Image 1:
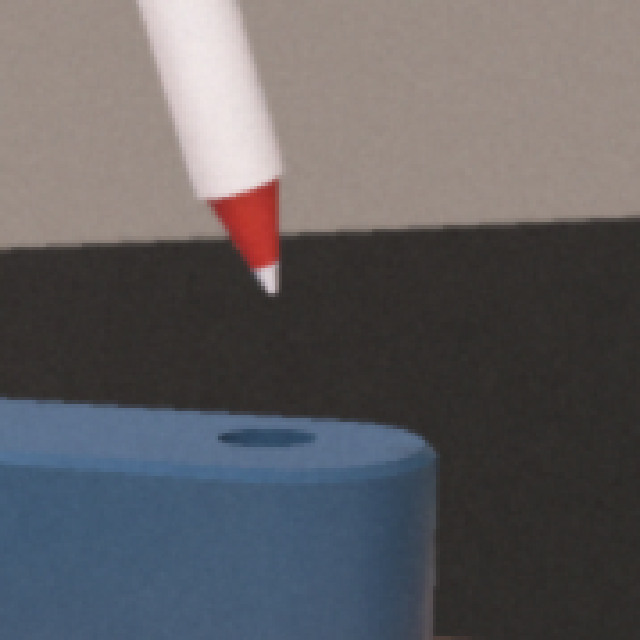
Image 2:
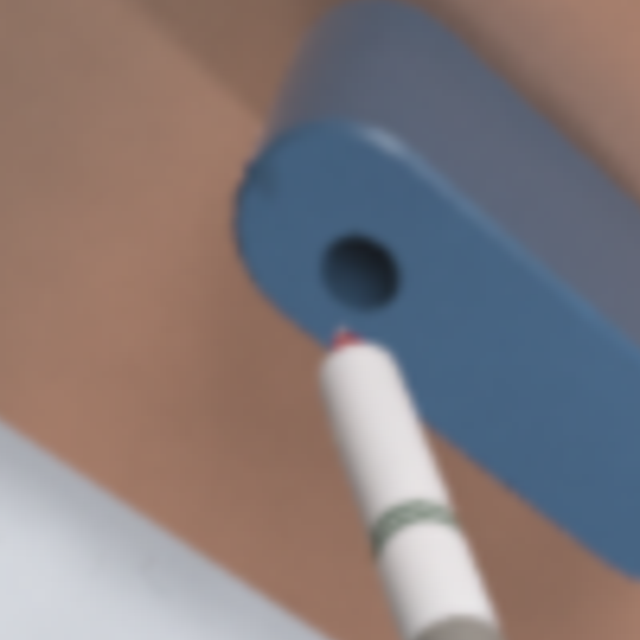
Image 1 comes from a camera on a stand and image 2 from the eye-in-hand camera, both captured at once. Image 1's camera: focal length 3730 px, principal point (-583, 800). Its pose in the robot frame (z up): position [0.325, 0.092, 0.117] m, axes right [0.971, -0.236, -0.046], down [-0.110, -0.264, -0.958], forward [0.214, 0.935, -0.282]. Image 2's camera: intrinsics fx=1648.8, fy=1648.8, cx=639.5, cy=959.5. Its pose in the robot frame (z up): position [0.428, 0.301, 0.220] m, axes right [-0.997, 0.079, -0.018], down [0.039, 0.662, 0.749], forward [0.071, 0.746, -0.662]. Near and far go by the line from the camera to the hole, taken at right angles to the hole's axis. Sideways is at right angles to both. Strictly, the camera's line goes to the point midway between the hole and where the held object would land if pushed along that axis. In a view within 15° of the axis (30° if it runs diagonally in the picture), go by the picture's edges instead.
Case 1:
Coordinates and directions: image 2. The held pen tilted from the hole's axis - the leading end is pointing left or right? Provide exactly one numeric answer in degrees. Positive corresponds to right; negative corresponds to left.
-16
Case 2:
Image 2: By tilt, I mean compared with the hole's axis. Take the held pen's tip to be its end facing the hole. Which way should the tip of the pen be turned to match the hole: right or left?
Right
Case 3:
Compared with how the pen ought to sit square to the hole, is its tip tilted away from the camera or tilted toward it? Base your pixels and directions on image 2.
Away from the camera
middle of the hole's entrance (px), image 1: (267, 437)
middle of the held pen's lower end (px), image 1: (272, 291)
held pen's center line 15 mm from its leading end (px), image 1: (223, 123)
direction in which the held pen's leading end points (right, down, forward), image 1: [0.34, 0.89, 0.31]
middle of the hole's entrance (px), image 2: (360, 273)
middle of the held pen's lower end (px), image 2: (341, 333)
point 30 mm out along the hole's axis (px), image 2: (317, 428)
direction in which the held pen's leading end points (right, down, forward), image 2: [-0.29, -0.72, 0.64]
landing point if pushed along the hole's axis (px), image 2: (357, 273)
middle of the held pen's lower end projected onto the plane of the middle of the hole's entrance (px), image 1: (270, 437)
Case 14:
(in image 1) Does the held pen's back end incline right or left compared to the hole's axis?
left
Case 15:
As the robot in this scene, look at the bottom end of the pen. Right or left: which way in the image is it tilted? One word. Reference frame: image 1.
right
